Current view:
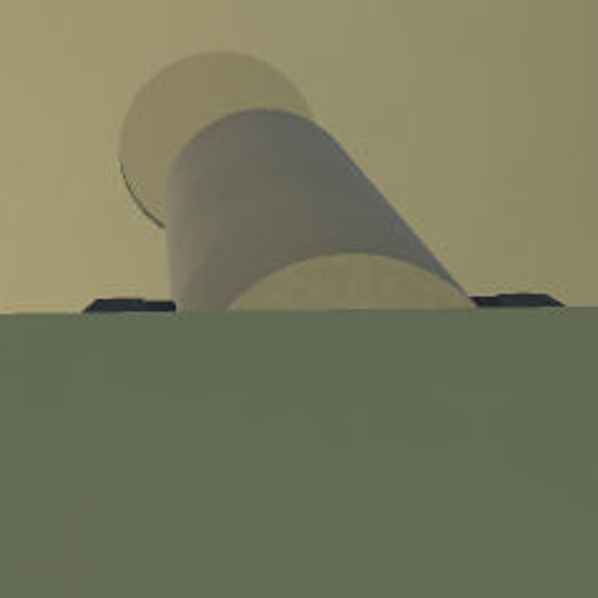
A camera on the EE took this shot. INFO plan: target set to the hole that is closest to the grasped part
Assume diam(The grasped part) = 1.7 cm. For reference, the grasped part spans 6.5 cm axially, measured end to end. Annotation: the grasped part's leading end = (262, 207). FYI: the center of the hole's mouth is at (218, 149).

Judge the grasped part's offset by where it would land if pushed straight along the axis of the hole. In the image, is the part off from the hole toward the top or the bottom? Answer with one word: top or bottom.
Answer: bottom
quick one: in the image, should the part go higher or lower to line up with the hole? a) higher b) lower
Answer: a
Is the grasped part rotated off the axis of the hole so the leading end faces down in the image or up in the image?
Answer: down
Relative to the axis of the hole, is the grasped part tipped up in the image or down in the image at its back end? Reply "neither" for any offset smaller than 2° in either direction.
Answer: up
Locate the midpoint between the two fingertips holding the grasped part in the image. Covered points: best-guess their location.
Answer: (320, 336)
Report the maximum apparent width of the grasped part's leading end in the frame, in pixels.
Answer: 198 px
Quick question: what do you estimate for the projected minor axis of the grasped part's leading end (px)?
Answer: 195 px
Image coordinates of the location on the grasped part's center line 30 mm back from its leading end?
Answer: (292, 278)
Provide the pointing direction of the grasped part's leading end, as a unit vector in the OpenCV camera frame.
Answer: [-0.02, -0.05, 1.00]
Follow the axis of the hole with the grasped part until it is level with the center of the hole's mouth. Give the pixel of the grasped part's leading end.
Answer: (250, 159)
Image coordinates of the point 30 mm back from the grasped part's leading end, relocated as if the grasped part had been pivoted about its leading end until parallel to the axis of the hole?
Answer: (292, 327)
